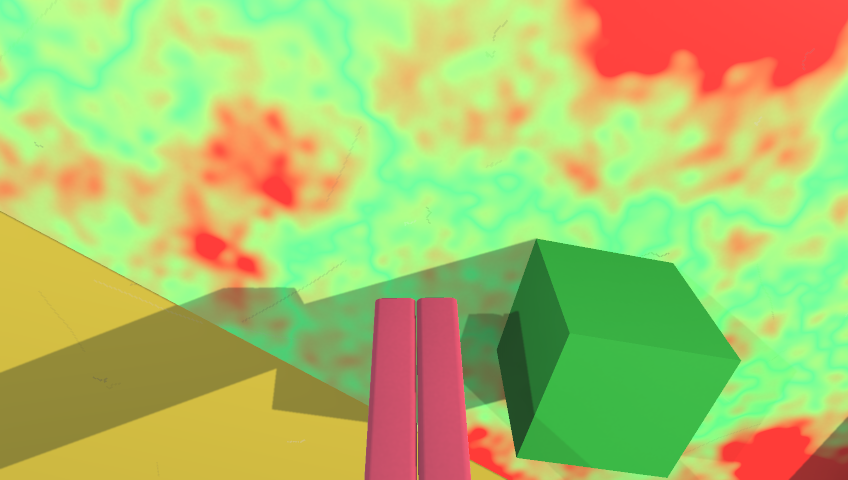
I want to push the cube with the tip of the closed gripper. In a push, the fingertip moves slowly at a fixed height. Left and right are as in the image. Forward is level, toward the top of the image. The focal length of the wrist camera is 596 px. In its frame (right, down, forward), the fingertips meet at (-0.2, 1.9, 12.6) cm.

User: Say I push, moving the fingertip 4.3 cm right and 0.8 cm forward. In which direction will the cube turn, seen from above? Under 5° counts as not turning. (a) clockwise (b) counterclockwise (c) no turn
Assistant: a

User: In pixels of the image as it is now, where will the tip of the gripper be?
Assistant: (625, 299)
